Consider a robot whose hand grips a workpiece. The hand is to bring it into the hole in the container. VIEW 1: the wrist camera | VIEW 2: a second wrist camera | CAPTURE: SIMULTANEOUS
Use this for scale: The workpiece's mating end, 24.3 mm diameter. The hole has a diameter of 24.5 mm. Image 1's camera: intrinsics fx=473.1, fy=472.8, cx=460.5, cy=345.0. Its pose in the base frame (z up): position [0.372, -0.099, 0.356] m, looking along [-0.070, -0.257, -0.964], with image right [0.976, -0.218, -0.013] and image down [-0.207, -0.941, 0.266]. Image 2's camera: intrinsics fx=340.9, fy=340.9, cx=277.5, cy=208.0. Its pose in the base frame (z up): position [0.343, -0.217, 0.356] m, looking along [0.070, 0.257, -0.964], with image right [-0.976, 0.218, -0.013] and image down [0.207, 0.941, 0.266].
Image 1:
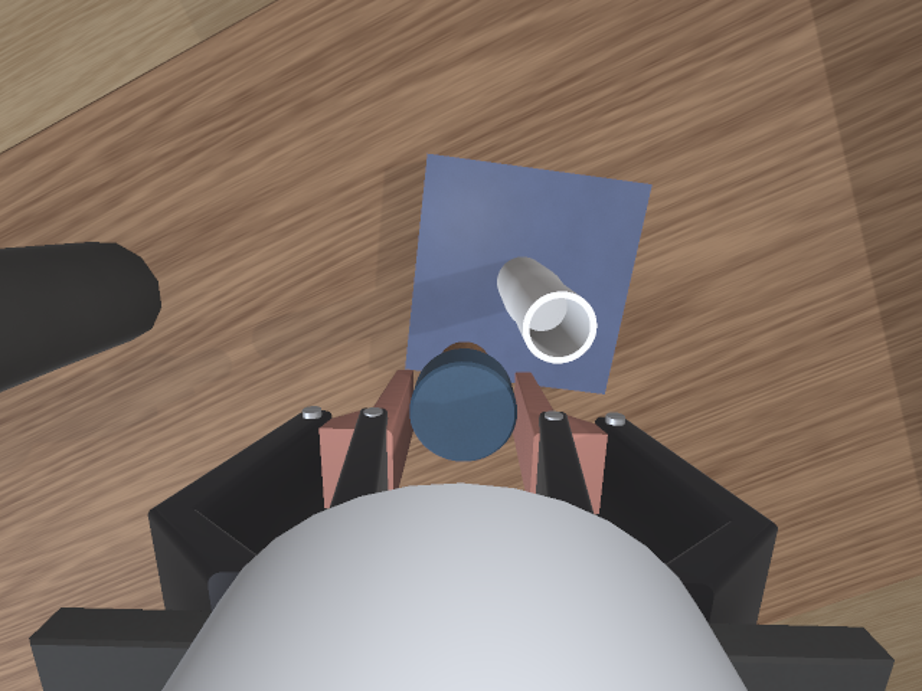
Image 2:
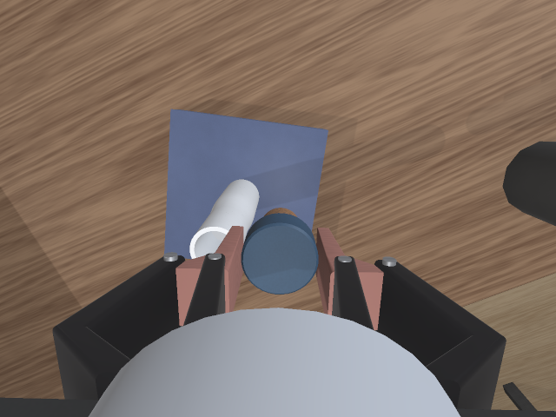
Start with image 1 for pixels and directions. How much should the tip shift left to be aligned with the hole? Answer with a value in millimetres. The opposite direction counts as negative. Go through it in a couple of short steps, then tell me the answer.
Tip at (464, 368), hole at (559, 328)
Gap along the axis ≈ 3.2 mm
Pushed straight in, it lands at (464, 365)
Its miss has a component of 102.3 px left
Scale that way ≈ 2.46 px/mm
Offset = 102.3 / 2.46 = 41.6 mm
So: -41.6
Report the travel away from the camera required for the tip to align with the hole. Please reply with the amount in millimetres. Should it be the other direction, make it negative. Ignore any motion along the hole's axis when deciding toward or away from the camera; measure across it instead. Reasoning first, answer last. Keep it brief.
Image 1: tip at (464, 368), hole at (559, 328)
Image 2: tip at (280, 226), hole at (215, 250)
Let g be the gap along the axis, d the offset away from image 1's camera, and s the offset to the right in image 1
s ≈ -41.6 mm
In image 1 it looks -11.2 mm out along the axis: 0.3 g + 0.89 d + 0.34 s = -11.2
In image 2 it looks -27.5 mm out along the axis: 0.42 g - 0.63 d + 0.66 s = -27.5
Solving: g = 3.2 mm, d = 2.2 mm
So: -2.2
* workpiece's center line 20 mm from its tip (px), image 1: (463, 385)
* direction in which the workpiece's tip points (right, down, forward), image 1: [0.01, -0.27, 0.96]
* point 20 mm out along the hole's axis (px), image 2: (207, 265)
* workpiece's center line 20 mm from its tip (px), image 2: (280, 239)
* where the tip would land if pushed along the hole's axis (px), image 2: (280, 225)
